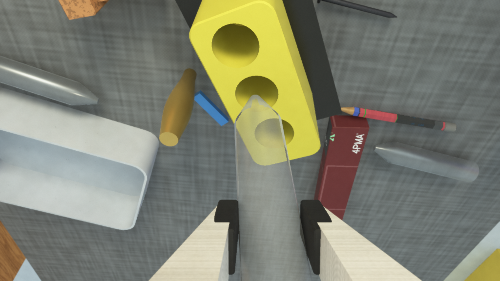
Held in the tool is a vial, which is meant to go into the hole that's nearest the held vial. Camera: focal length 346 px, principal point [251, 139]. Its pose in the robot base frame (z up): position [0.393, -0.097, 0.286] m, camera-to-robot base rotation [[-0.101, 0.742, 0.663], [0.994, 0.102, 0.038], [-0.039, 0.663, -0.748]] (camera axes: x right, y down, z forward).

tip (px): [255, 99]
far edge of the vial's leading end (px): [254, 103]
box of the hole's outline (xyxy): [235, 75, 278, 111]
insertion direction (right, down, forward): [0.04, -0.66, 0.75]
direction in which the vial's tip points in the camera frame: [-0.06, -0.69, 0.72]
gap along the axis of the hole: 7.1 mm
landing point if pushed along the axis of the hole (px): [255, 91]
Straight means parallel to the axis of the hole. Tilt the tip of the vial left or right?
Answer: Right
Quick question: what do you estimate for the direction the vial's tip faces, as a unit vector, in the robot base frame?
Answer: [-0.03, -0.10, -0.99]
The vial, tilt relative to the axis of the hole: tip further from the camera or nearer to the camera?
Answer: nearer
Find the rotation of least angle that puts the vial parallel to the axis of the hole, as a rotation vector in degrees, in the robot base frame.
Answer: [6, -2, 0]
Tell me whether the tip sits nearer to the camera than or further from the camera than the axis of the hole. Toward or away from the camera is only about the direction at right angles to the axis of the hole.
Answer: nearer
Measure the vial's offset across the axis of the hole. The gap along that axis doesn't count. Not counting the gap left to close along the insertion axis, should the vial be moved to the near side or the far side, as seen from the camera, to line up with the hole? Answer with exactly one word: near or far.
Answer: far
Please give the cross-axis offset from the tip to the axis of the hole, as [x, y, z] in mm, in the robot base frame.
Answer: [1.7, 0.9, 0.0]
